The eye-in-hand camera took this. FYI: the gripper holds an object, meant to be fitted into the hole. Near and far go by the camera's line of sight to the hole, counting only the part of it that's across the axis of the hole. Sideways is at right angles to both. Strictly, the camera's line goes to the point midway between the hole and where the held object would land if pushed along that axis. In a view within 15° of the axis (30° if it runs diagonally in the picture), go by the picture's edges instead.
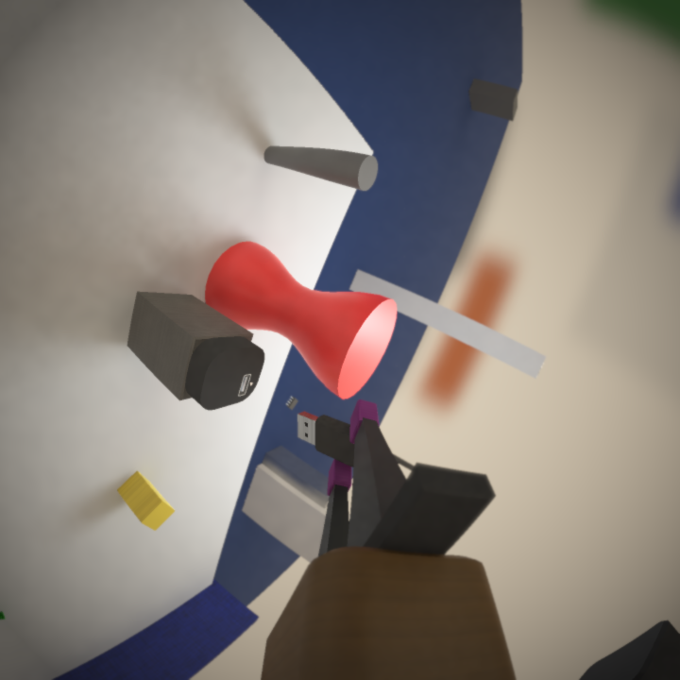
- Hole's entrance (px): [244, 385]
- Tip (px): [300, 424]
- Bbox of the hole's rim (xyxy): [238, 374, 250, 395]
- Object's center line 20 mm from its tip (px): [334, 438]
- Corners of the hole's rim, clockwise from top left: [244, 376], [250, 374], [244, 393], [238, 395]
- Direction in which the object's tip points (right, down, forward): [-0.79, -0.15, 0.59]
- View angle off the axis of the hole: 57.3 degrees
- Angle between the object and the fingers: 52.7 degrees
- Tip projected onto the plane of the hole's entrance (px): [234, 377]
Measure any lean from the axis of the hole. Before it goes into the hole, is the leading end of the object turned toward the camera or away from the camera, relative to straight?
away
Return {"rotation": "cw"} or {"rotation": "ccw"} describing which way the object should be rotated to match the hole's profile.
{"rotation": "cw"}
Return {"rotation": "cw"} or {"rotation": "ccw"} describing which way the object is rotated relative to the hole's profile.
{"rotation": "ccw"}
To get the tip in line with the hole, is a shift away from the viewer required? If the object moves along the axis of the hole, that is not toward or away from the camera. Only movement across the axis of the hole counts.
Yes
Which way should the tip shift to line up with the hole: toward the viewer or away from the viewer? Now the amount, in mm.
12.0 mm away
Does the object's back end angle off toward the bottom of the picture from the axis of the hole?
No
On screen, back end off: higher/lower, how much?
Higher, 7.5°
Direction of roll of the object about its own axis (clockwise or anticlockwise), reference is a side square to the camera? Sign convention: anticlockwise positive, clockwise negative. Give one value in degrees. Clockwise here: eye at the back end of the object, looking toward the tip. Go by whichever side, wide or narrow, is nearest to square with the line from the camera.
35.1
